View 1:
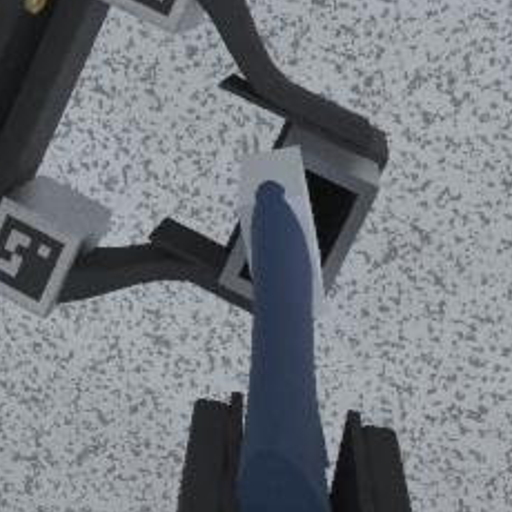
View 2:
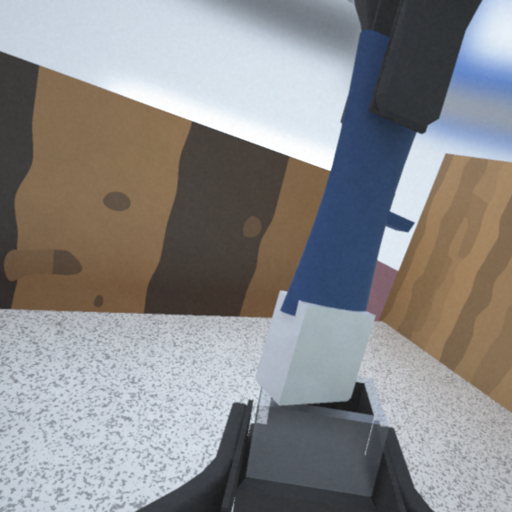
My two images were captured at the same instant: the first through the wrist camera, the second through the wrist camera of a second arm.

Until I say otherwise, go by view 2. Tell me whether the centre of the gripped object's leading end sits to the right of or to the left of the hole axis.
Left
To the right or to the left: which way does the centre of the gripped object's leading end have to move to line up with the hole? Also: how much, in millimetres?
Right, 3.8 mm
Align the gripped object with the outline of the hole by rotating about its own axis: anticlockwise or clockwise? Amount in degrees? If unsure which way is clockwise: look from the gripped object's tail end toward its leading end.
Clockwise, 35°
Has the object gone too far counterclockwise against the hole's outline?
Yes
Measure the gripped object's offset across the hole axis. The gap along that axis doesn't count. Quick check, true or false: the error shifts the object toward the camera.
True
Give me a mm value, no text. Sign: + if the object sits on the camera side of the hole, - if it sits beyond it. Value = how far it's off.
5.5
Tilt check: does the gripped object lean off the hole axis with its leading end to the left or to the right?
Left
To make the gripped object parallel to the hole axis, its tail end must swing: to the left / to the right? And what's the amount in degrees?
Left, 5°
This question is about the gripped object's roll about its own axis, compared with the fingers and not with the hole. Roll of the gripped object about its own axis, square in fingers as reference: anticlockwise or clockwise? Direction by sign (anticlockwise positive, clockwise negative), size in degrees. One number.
20
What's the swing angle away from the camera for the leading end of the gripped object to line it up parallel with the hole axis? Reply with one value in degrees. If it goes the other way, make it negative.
10
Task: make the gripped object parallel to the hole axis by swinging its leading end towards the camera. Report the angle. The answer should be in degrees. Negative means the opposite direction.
-10
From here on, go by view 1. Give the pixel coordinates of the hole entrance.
[297, 236]
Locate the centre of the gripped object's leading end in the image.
[280, 201]
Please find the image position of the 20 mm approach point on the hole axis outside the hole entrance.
[287, 279]
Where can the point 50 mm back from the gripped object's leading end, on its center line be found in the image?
[285, 408]
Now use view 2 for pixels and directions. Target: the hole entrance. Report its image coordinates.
[321, 390]
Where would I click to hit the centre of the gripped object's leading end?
[303, 391]
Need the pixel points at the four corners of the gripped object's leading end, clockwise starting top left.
[256, 381], [321, 380], [347, 400], [279, 405]
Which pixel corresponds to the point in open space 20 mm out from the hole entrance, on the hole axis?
[338, 306]
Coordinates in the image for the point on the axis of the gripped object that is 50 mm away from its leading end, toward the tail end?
[371, 158]
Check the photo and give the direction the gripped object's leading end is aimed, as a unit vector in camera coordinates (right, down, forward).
[-0.28, 0.96, 0.04]
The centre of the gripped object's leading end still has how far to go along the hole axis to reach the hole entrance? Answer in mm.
2.2 mm
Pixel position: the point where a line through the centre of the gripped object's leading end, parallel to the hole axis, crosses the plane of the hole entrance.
[301, 400]
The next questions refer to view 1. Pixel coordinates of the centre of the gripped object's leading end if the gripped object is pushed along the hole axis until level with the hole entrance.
[282, 198]
